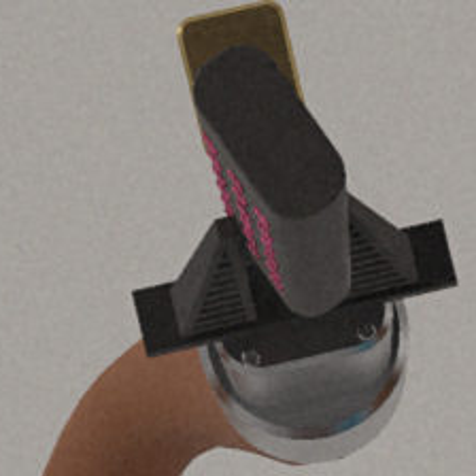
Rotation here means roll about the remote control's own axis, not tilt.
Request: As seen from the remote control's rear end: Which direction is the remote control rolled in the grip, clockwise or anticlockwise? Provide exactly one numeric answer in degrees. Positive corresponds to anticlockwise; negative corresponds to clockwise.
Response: -21.5
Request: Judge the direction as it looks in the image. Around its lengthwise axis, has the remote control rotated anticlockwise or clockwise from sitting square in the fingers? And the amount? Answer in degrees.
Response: anticlockwise, 21.5 deg
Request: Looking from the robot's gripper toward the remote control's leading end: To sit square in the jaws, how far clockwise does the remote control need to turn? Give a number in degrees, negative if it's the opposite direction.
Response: -21.5
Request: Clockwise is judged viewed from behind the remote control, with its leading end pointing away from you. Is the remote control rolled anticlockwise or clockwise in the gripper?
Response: clockwise
